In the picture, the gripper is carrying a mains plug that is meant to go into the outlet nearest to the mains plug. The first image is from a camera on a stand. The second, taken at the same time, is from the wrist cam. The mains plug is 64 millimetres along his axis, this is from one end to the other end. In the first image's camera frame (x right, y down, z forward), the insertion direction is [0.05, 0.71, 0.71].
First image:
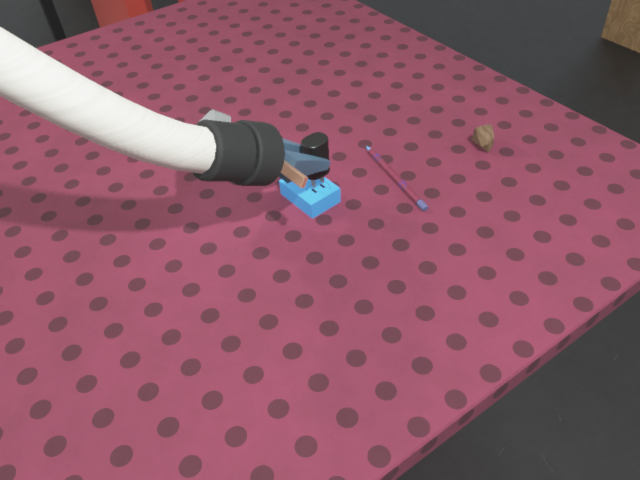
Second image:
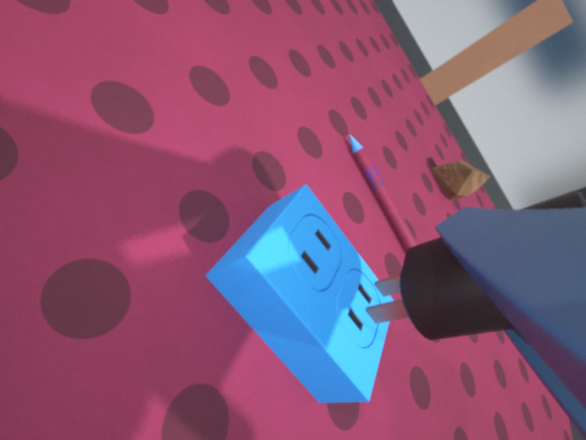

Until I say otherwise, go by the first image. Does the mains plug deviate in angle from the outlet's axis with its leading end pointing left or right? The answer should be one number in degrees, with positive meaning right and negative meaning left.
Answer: 0
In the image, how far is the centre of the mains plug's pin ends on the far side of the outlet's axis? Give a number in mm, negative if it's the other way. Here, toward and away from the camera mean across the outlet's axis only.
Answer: 0
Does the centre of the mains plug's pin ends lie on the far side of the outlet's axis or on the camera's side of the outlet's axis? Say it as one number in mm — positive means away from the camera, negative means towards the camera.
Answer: 0
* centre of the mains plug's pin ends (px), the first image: [317, 184]
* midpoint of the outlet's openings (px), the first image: [318, 188]
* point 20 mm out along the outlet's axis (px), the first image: [317, 175]
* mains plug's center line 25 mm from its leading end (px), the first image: [316, 167]
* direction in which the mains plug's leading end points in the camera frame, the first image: [0.05, 0.70, 0.71]
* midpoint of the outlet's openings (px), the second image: [360, 306]
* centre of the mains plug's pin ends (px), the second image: [374, 302]
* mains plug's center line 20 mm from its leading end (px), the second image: [428, 288]
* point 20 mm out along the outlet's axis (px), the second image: [410, 293]
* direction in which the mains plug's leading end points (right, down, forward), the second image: [-0.69, 0.36, 0.63]
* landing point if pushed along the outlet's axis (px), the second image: [359, 305]
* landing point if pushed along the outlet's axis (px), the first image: [318, 188]
